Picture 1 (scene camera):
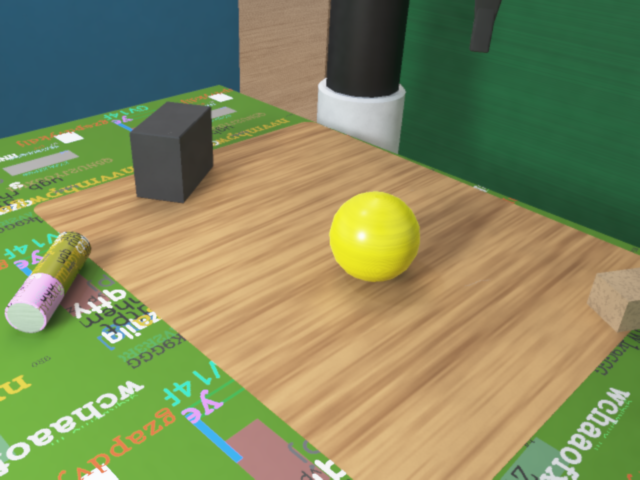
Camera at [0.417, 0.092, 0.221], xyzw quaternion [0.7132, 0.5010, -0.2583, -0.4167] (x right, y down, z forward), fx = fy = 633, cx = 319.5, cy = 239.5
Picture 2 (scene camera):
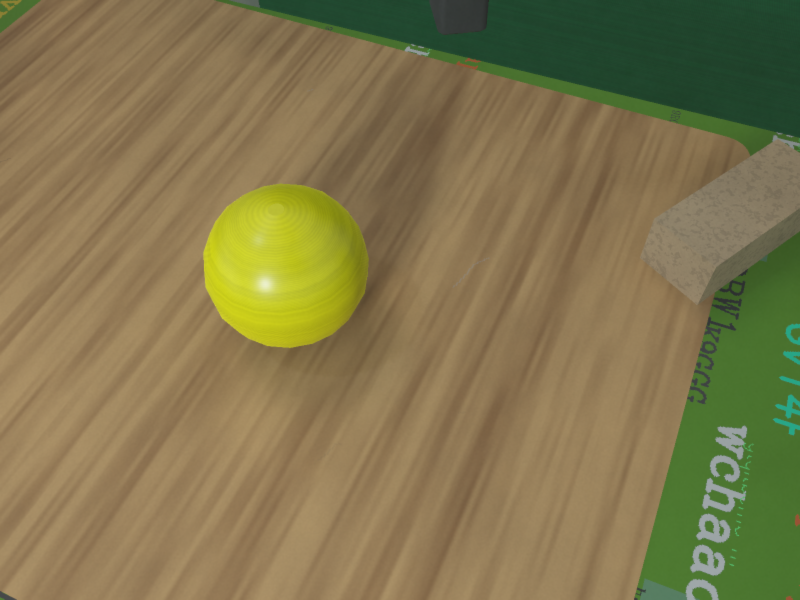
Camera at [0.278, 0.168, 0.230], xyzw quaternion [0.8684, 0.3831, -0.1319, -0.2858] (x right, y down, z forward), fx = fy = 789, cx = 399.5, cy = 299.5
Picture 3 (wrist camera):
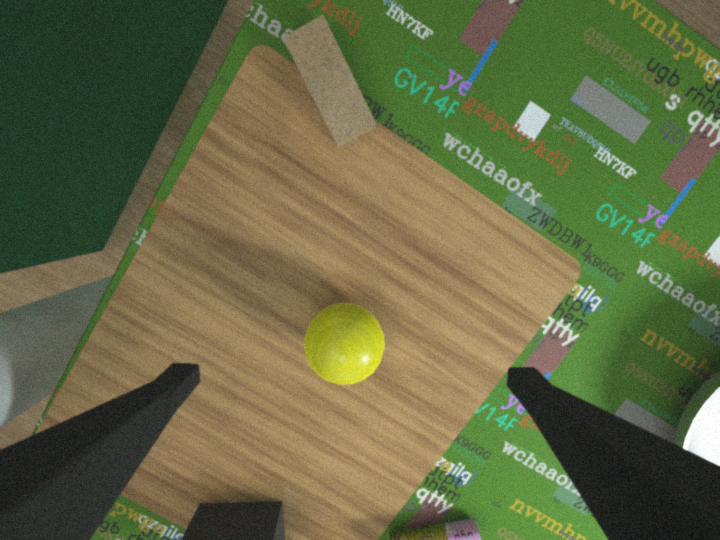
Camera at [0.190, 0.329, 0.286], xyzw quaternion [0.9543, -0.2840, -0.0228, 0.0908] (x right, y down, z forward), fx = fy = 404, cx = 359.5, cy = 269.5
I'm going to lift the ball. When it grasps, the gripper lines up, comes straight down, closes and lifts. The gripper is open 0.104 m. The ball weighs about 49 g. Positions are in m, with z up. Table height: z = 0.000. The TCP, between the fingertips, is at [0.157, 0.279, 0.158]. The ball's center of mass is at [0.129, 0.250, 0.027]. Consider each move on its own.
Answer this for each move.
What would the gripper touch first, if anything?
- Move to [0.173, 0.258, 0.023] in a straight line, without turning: Nothing
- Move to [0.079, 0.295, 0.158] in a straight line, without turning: Nothing
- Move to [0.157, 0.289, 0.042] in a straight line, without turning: Nothing
